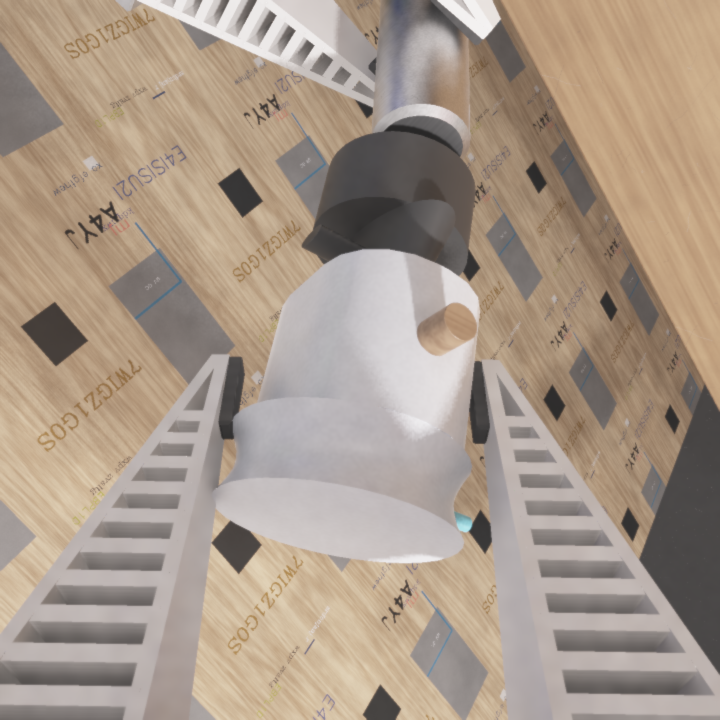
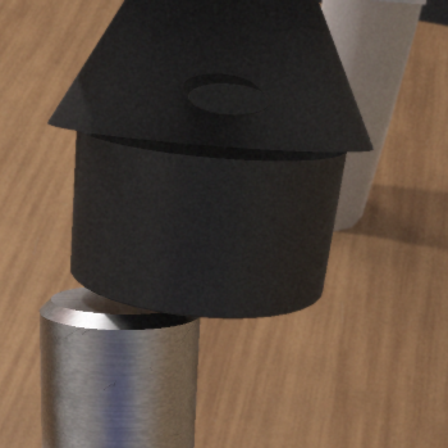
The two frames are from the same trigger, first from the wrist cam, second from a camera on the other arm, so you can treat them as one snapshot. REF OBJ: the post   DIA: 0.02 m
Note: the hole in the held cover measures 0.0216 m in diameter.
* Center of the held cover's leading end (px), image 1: [400, 187]
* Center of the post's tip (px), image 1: [420, 148]
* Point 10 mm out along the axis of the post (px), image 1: [419, 186]
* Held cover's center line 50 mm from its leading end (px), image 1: [360, 398]
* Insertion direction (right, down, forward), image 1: [0.06, -0.88, 0.47]
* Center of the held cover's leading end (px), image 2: [195, 278]
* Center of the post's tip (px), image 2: [120, 299]
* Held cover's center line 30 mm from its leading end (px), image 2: [224, 10]
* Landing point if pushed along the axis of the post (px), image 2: [194, 297]
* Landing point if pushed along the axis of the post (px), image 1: [401, 178]
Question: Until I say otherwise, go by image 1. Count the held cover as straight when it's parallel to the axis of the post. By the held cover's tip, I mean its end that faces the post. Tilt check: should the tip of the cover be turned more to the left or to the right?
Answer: left
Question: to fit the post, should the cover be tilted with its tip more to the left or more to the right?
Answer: left
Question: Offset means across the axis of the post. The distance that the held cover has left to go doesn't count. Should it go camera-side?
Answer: Yes.
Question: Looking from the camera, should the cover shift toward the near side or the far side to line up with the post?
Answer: Near side
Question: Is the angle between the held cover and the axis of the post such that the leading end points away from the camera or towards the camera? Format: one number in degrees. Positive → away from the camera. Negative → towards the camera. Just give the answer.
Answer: 1
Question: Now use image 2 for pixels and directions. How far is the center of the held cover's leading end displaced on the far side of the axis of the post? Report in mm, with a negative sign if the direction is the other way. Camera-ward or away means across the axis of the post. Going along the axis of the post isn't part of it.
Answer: 2.1
